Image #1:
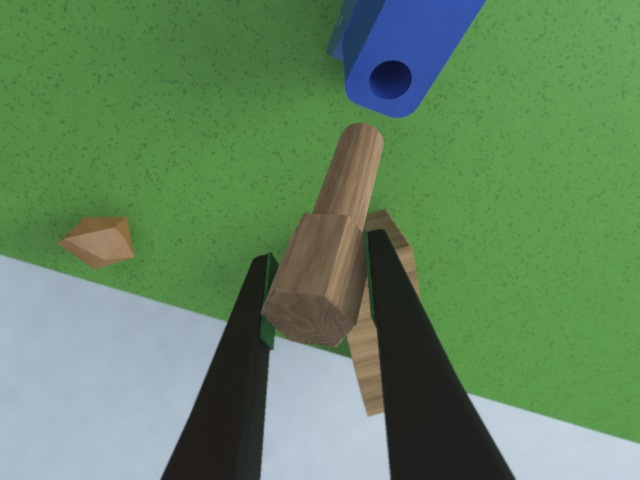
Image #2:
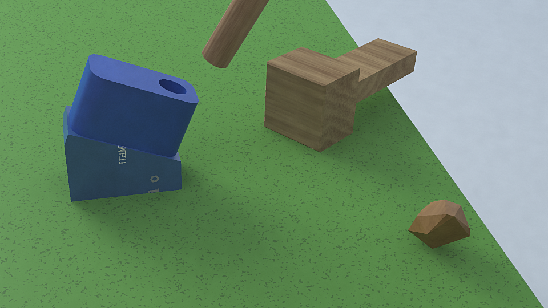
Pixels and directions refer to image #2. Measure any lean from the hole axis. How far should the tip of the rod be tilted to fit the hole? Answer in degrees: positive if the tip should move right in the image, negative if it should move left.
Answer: +7.2°
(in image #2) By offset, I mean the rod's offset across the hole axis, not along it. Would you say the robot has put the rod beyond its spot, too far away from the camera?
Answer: No
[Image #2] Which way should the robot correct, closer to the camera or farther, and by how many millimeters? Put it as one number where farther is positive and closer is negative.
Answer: +2 mm
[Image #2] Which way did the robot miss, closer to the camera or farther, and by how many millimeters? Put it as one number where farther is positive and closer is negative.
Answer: -2 mm
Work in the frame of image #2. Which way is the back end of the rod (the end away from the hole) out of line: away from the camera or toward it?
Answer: Toward it
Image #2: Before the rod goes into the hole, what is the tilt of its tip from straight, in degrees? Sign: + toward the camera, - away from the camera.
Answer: -11.5°
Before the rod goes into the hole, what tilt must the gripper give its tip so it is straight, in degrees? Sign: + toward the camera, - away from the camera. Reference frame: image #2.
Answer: +11.5°
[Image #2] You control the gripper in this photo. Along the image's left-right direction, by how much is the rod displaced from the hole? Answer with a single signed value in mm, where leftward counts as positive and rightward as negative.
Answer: -16 mm
